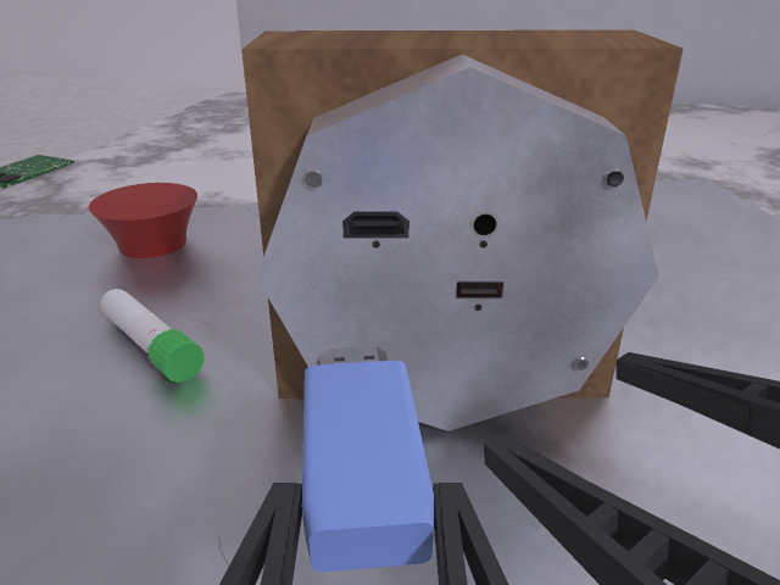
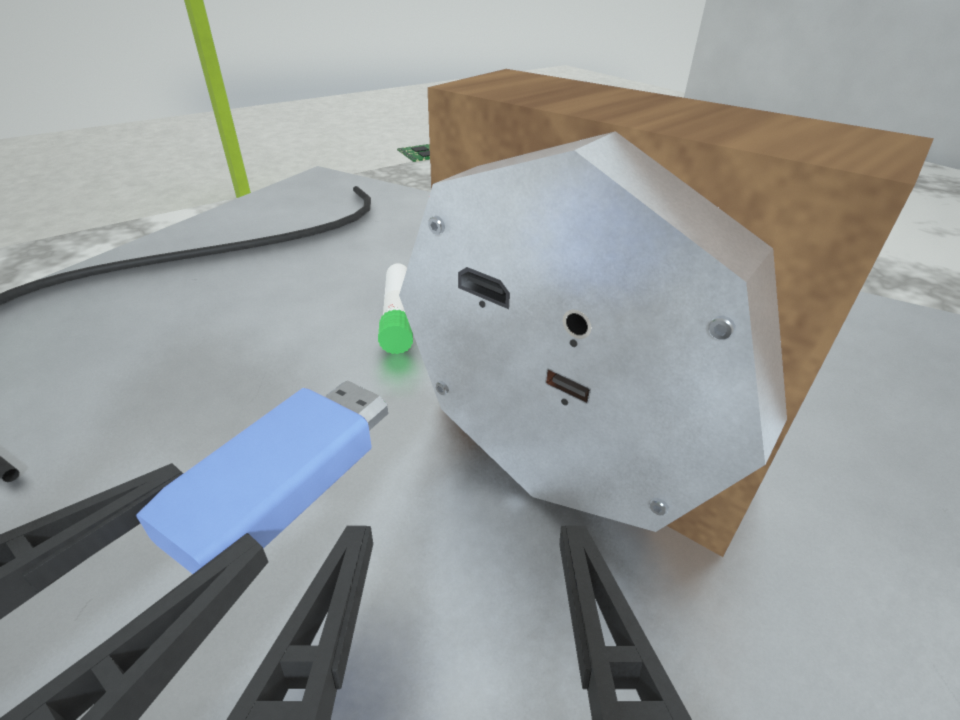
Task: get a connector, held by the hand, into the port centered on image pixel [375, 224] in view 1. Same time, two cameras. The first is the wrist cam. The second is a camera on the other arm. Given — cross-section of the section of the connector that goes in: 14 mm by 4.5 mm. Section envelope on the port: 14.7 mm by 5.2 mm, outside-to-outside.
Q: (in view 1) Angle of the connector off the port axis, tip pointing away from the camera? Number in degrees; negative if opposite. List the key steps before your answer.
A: If it were straight, the connector would be seen about 35° from end-on
It's seen about 35° from end-on
Its rear end leans 35 - 35 = 0°
So: 0
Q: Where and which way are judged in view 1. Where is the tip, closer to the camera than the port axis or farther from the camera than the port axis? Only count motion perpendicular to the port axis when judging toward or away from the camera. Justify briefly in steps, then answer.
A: View 1: tip at (353, 355), port at (375, 224)
View 2: tip at (365, 394), port at (483, 286)
Let g be the gap along the axis, d the offset away from view 1's camera, and s the offset to the right in view 1
s ≈ -3.5 mm
In view 1 it looks 27.7 mm out along the axis: 0.4 g + 0.92 d + 0.02 s = 27.7
In view 2 it looks 36.7 mm out along the axis: 0.72 g + 0.51 d - 0.46 s = 36.7
Solving: g = 39.5 mm, d = 13.0 mm
So: Farther
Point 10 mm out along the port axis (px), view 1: (375, 241)
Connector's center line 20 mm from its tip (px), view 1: (359, 417)
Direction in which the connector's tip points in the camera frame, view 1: [-0.10, -0.48, 0.87]
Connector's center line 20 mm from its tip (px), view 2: (300, 447)
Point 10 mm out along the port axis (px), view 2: (458, 301)
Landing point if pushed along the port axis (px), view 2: (469, 322)
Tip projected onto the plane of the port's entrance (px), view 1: (359, 271)
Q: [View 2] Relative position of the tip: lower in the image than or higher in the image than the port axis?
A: Lower
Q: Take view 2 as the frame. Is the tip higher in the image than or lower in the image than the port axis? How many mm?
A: 6.2 mm lower
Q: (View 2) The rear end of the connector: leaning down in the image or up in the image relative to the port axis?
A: Down
